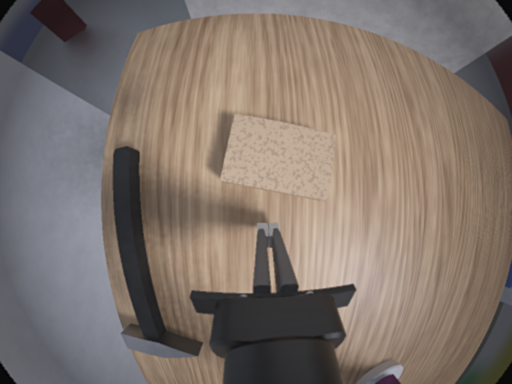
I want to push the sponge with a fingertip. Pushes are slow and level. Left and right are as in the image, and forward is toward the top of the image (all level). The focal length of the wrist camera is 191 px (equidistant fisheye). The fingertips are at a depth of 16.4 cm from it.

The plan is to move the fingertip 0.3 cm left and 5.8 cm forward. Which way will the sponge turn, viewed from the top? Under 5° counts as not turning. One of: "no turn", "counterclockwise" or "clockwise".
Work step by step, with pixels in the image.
The push goes from (267, 228) to (264, 162).
In the image, it goes mostly up.
The center of mass is at (279, 158).
The push's line passes left of the center of mass.
Pushing up, left of the center of mass, turns it clockwise.
Answer: clockwise

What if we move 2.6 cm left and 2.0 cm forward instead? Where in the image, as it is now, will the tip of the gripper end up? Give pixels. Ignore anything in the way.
(237, 205)

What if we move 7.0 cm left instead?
(190, 227)
